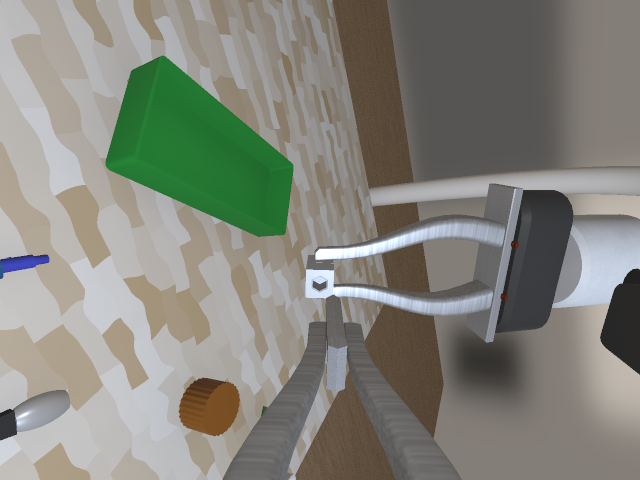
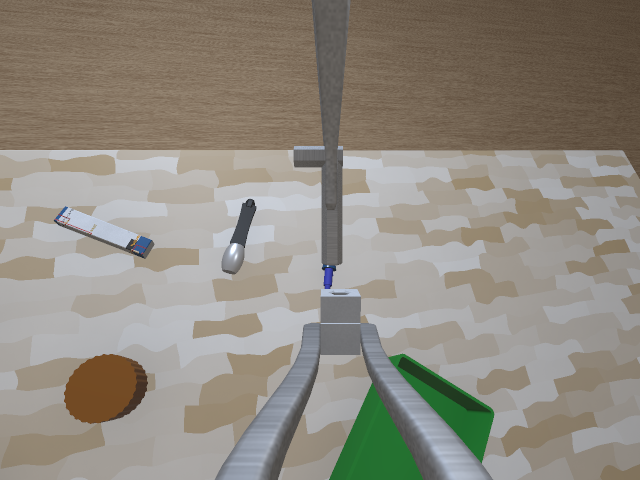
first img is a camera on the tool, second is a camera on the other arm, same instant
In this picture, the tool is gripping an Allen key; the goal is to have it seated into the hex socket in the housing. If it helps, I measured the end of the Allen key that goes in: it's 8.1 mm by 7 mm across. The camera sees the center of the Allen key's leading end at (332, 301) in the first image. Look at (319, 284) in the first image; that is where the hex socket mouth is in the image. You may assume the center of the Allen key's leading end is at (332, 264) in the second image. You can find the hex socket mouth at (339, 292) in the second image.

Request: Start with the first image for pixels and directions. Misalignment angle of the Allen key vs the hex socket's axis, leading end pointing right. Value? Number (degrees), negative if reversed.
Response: -1
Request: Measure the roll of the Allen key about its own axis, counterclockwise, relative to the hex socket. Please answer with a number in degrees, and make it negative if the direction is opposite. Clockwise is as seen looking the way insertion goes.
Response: 0
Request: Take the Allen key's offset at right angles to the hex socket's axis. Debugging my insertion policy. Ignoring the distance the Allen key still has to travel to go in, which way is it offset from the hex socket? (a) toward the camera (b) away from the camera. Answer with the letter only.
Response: b
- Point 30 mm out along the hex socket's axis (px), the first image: (318, 311)
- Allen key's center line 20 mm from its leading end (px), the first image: (334, 322)
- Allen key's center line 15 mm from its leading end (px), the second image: (332, 226)
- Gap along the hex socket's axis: 13 mm
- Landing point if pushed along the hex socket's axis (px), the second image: (331, 296)
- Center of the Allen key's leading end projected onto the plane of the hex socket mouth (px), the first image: (332, 290)
